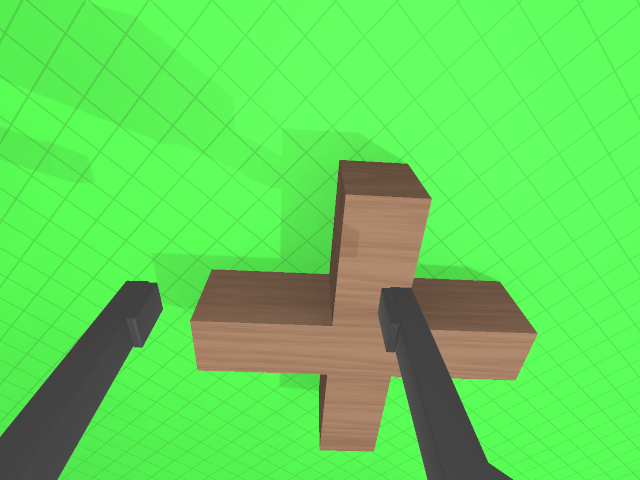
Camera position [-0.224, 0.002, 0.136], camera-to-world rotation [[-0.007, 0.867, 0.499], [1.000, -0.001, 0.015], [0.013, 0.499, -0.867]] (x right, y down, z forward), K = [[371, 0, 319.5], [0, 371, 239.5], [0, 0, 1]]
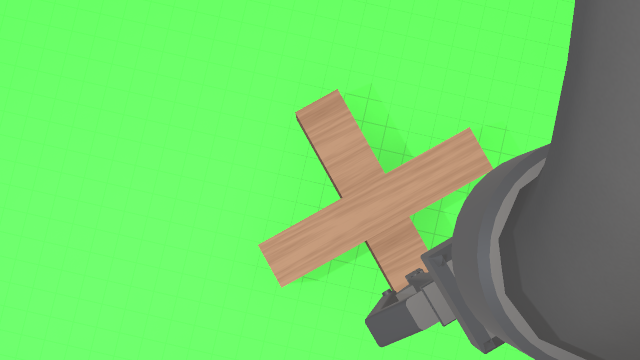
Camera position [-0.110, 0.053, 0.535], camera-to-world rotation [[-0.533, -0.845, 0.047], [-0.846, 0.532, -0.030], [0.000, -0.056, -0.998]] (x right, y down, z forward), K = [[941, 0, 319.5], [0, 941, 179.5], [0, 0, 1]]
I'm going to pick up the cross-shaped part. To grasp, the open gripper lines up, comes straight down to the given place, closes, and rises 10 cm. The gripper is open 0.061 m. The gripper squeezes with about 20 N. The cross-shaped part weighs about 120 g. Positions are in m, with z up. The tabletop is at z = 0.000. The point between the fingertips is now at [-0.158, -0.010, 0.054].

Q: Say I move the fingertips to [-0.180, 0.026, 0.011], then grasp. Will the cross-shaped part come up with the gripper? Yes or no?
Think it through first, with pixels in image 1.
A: Open fingertips: [296, 168] and [468, 174]
Their height above the table: 0.011 m
Way in: clear.
The fingers overlap it by 0.023 m from their tips.
Width at the pads: 0.025 m
Once gripped, the pads press on it head-on.
Weight: about 120 g
Center of mass: [358, 323], 0.065 m horizontally from the middle of where it's gripped
The pads can hold that.
Answer: Yes
